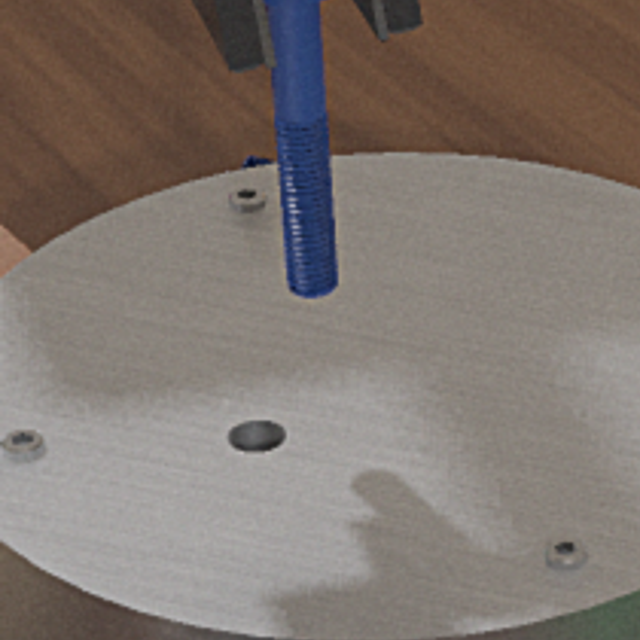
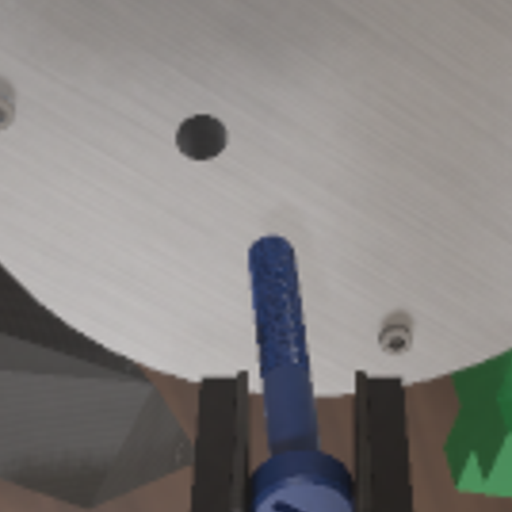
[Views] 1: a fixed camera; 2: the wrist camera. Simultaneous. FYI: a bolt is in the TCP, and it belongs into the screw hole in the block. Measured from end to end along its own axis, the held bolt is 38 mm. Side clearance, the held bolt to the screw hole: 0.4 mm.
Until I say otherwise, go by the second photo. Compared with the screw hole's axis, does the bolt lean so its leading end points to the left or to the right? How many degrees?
Right, 2°

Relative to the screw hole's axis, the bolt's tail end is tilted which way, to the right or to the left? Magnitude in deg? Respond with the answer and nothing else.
Left, 2°

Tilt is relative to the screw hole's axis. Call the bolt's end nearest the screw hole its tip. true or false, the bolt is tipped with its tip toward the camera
true

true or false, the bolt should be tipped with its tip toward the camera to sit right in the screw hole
false

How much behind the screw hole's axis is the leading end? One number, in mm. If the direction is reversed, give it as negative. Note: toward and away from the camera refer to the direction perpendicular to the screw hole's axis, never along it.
+3.9

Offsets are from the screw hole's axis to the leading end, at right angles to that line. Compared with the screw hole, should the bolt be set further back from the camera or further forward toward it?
Further forward

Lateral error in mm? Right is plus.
5.2 mm
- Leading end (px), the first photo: [313, 284]
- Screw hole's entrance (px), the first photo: [257, 436]
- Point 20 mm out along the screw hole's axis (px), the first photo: [246, 266]
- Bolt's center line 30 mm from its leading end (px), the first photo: [293, 18]
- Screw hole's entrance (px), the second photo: [201, 137]
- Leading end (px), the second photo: [271, 253]
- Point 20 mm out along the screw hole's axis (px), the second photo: [216, 237]
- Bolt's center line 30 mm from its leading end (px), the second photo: [295, 455]
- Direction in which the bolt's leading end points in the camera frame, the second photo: [-0.09, -0.68, 0.73]
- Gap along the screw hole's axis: 18.7 mm
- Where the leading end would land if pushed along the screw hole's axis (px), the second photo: [253, 160]
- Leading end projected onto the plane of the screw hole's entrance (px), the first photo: [320, 443]
